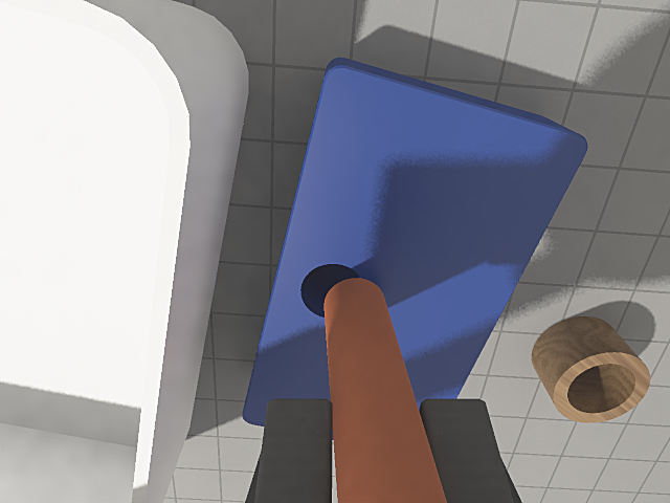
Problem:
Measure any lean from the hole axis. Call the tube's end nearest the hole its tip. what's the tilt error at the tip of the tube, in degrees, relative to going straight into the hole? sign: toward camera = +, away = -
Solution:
-2°
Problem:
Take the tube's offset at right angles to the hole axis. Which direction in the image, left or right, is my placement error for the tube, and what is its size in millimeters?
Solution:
Right, 4.5 mm
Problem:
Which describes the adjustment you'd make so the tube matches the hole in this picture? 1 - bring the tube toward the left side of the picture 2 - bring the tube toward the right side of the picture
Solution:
1
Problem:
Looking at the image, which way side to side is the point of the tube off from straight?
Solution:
Left
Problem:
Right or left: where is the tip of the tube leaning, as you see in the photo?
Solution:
left
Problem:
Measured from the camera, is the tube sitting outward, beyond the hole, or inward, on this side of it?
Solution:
Outward
